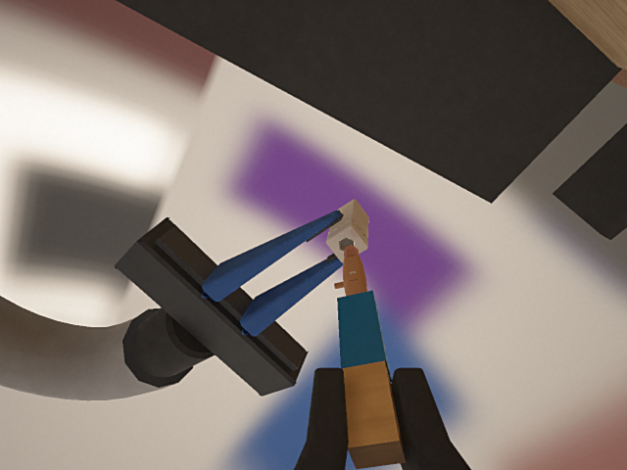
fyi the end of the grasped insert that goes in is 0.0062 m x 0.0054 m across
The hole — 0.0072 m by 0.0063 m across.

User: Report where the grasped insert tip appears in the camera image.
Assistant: [350, 250]
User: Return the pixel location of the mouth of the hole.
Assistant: [346, 245]
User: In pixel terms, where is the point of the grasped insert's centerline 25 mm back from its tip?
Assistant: [355, 287]
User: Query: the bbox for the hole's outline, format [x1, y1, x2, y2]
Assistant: [339, 238, 354, 251]
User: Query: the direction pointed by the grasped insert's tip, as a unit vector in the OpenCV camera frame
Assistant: [0.02, -0.50, 0.87]
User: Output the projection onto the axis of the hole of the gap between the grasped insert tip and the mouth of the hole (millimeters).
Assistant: 6 mm
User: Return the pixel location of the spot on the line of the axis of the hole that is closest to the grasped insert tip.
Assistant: [345, 252]
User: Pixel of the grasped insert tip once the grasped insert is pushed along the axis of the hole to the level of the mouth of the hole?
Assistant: [351, 243]
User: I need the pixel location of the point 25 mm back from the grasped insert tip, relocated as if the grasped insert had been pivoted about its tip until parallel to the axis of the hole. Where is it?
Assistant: [347, 283]
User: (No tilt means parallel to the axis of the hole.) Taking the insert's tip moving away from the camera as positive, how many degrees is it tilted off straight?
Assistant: -3°
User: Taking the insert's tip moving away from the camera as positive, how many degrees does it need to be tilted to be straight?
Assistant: 3°
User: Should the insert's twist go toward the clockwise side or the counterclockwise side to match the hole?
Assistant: counterclockwise
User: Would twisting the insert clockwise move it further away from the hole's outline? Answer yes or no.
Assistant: Yes
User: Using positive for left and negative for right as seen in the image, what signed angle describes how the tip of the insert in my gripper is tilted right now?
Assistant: 8°
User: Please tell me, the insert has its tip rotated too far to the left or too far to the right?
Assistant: Too far to the left.
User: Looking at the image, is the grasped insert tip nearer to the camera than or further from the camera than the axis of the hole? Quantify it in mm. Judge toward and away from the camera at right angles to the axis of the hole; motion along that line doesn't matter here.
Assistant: Nearer, 1 mm
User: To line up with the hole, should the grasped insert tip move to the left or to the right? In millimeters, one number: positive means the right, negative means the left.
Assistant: -2
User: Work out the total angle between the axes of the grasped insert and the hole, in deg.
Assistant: 8°
